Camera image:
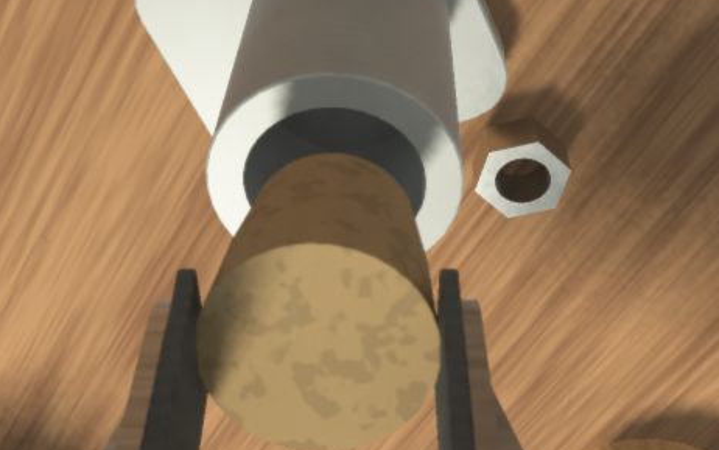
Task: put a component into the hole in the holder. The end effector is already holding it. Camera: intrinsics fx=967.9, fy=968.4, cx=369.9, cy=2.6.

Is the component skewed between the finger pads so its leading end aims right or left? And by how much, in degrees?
right, 2°

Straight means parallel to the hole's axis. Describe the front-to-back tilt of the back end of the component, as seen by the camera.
Leaning toward the camera

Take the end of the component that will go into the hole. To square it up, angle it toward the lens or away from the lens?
Toward the lens

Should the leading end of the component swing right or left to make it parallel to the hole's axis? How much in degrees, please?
left, 1°
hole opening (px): [334, 183]
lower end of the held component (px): [333, 227]
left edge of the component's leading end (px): [252, 219]
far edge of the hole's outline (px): [328, 253]
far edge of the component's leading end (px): [326, 296]
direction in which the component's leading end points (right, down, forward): [0.03, -0.31, 0.95]

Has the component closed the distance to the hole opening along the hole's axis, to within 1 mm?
no
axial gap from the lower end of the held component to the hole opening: 10.1 mm
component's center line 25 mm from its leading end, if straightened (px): [321, 361]
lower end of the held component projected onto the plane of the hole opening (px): [337, 184]
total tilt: 10°
